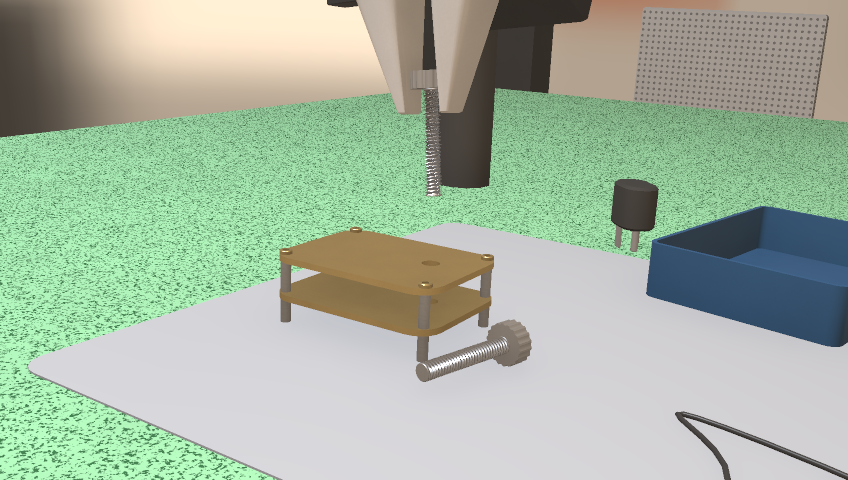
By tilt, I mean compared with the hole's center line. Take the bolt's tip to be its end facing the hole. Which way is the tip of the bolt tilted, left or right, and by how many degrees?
Right, 3.9 degrees

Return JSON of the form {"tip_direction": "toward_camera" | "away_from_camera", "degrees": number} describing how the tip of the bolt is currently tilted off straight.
{"tip_direction": "toward_camera", "degrees": 7.9}

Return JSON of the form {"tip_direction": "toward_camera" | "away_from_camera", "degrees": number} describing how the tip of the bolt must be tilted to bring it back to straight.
{"tip_direction": "away_from_camera", "degrees": 7.9}
